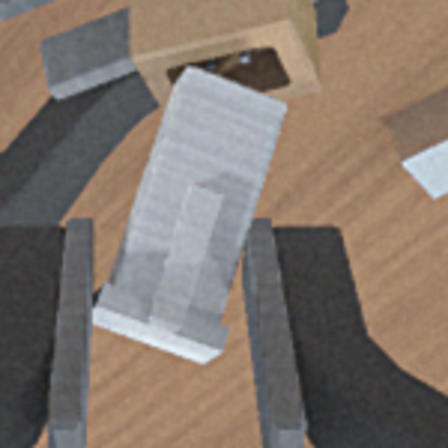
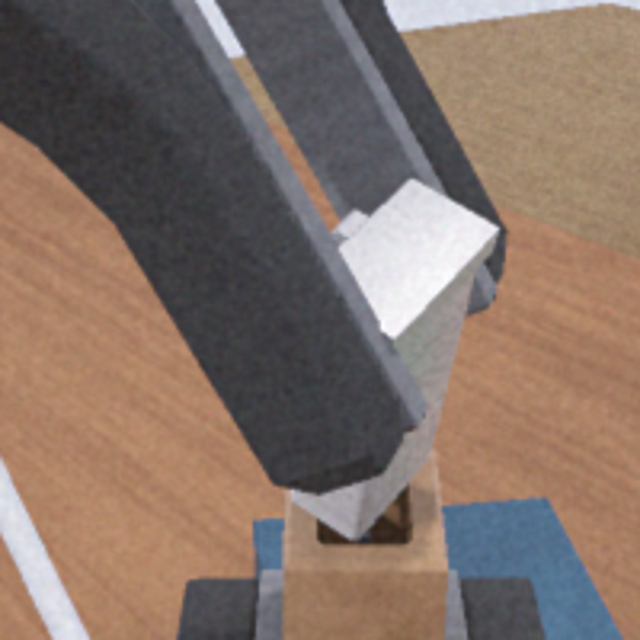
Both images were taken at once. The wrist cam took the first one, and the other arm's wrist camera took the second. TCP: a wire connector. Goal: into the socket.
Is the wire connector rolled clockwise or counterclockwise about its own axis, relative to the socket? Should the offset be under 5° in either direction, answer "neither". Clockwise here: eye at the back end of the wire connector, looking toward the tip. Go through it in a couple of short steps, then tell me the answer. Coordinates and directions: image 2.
Across its tip, its midline runs from (327, 456) to (394, 500)
Matched to the socket, that would run from (319, 475) to (402, 480)
So it's rolled about 35° clockwise
Answer: clockwise
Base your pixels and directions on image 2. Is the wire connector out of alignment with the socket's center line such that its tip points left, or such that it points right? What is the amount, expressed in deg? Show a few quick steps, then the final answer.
Tip at (360, 478)
20 mm back along its center line: (399, 277)
If it were straight, that would be at (364, 199)
The difference has a component of 34.9 px right
At about 17.27 px/mm, that's 34.9 / 17.27 = 2.0 mm
Its back end leans asin(2.0 / 20) = 6° that way, so its tip points left
Answer: left, 6°
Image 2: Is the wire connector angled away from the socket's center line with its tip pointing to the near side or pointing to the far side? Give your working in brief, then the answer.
If it were straight, the wire connector would be seen about 56° from end-on
It's seen about 35° from end-on
Its back end leans 56 - 35 = 21° to the near side, so its tip points to the far side
Answer: far side
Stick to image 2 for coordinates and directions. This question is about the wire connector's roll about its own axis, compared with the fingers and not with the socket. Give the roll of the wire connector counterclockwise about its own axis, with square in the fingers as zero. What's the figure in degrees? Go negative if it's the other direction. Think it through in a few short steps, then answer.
Across its tip, its midline runs from (327, 456) to (394, 500)
Square in the fingers, that would run from (322, 462) to (399, 493)
So it's rolled about 13° clockwise
Answer: -13
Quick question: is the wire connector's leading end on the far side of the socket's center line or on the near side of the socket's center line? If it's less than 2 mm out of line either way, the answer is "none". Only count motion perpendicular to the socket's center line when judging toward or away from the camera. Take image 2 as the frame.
none
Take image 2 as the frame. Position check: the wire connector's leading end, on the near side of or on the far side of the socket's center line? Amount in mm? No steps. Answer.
far side, 0.1 mm
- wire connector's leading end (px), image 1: (230, 93)
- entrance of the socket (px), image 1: (228, 77)
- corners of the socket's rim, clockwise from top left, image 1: (162, 69), (273, 43), (293, 85), (186, 109)
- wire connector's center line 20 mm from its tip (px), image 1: (159, 313)
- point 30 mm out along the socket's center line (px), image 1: (246, 400)
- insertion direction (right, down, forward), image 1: [-0.02, -0.76, 0.65]
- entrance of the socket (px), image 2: (363, 502)
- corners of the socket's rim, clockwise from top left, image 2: (317, 461), (407, 461), (413, 545), (316, 545)
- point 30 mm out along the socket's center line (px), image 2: (369, 72)
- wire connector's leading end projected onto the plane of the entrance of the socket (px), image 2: (360, 501)
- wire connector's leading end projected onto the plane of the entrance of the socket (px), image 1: (229, 76)
